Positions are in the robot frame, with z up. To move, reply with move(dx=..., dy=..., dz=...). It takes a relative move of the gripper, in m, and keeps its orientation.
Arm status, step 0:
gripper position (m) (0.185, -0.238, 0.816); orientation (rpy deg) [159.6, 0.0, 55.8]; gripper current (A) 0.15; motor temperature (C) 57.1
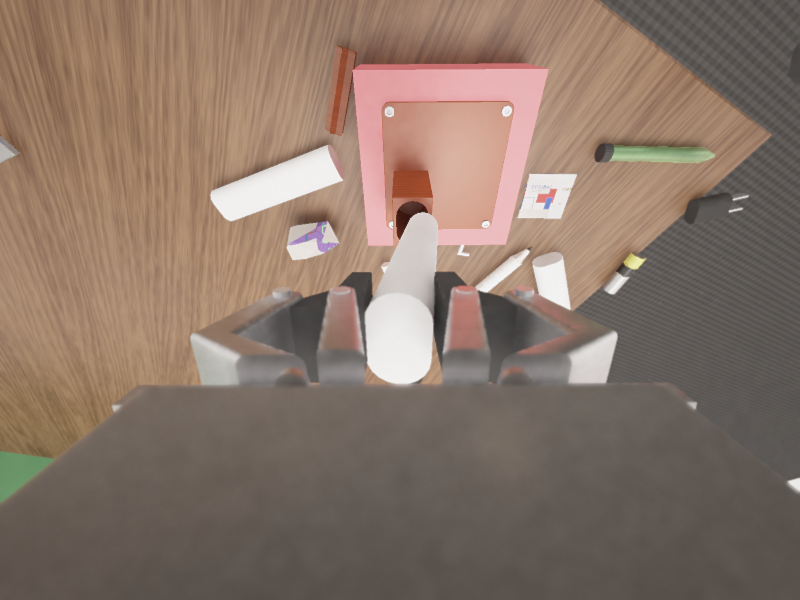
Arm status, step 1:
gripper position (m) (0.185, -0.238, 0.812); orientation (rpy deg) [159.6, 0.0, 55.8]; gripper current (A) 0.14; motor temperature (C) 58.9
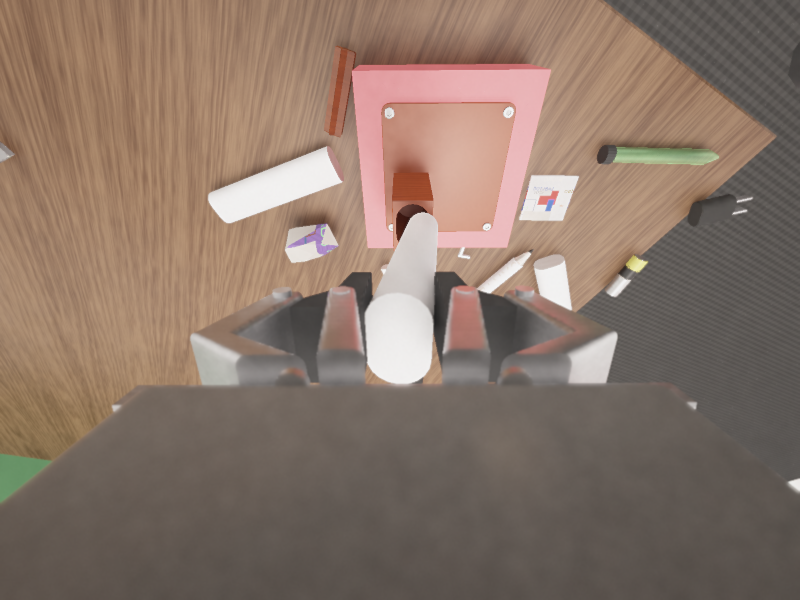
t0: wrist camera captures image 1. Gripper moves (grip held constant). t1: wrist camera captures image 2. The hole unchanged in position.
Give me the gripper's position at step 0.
(0.185, -0.238, 0.816)
